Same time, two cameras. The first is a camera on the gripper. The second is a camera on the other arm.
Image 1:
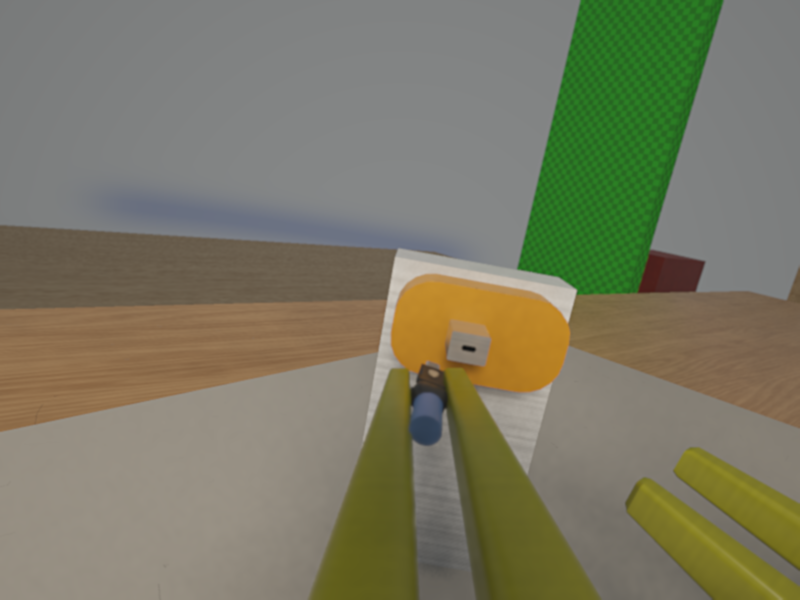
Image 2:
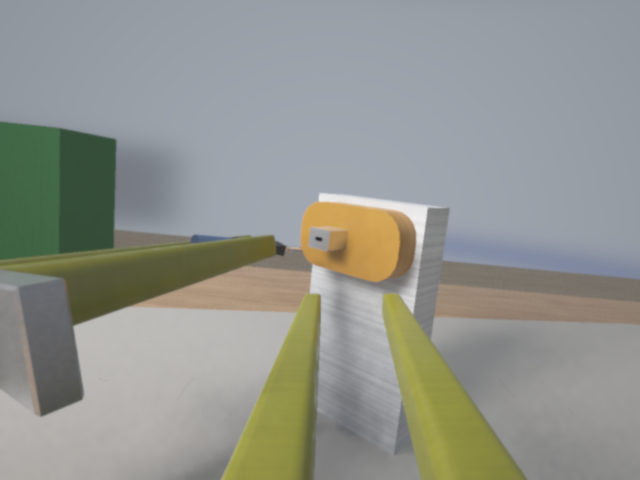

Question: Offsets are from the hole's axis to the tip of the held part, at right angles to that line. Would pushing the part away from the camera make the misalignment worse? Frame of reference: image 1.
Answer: Yes
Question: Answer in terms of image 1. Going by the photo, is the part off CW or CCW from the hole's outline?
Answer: It's off 8° CW.
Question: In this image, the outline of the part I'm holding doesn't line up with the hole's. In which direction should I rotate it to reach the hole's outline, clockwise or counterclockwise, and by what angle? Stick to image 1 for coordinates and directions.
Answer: Counterclockwise, 8°.
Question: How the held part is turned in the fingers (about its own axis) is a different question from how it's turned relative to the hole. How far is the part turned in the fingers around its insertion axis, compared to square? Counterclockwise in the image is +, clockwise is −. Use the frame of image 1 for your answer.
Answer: -19°
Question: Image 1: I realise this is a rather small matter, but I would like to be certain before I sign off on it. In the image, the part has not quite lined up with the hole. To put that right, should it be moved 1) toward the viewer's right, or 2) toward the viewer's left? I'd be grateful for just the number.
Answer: 1
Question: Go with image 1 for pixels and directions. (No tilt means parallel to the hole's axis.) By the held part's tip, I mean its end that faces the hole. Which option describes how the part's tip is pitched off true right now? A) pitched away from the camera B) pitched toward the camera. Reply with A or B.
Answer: A
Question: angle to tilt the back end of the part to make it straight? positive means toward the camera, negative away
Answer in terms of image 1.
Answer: -7°
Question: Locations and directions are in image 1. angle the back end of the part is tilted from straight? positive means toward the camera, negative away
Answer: +7°
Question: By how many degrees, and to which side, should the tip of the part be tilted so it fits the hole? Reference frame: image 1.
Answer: 2° to the left
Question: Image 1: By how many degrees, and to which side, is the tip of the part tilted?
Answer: 2° to the right
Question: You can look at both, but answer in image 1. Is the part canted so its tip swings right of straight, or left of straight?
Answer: Right
